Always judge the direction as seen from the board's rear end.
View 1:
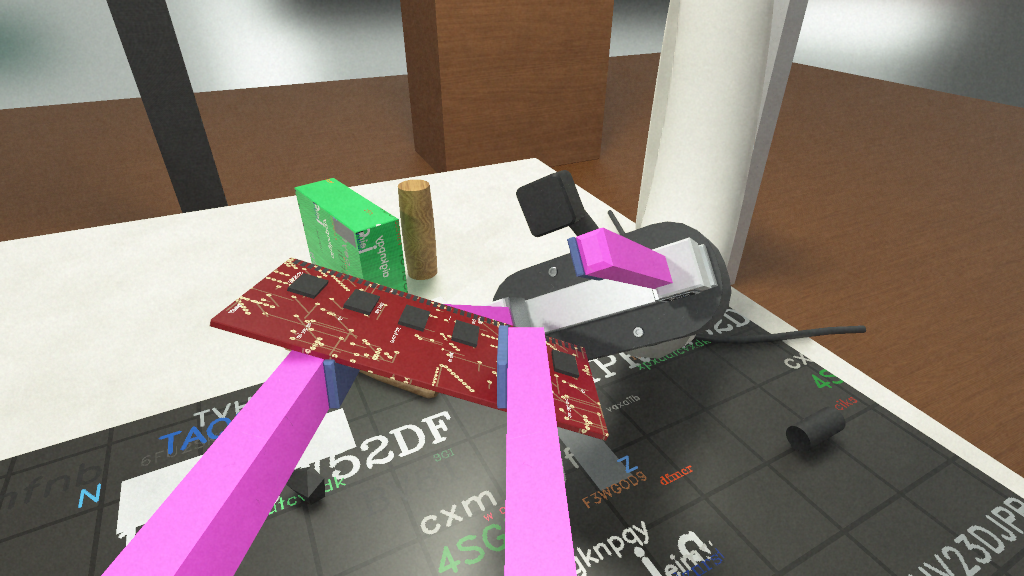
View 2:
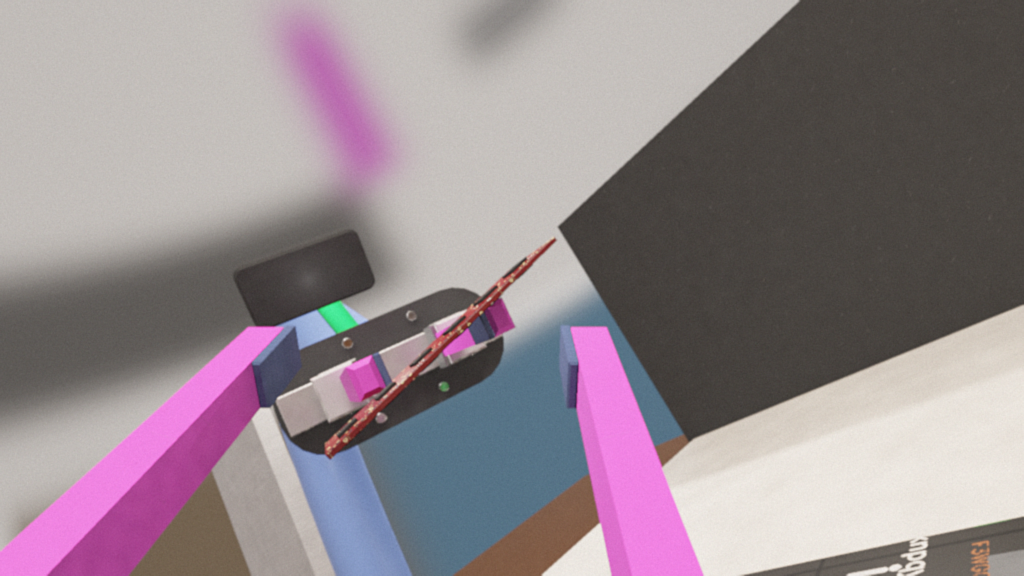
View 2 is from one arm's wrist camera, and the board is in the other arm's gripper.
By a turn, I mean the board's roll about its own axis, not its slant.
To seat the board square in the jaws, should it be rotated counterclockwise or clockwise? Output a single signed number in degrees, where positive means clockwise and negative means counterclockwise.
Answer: -18.7
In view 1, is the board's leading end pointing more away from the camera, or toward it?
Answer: away
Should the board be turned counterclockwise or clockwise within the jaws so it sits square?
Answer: counterclockwise
